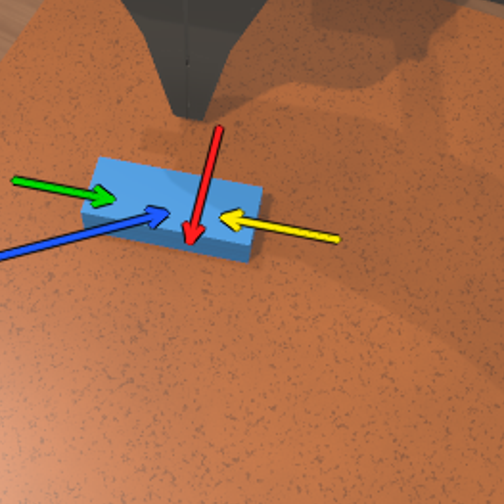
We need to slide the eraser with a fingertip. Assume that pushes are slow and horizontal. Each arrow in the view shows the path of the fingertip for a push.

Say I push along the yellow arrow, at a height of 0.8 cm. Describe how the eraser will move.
It slides along with almost no turn.
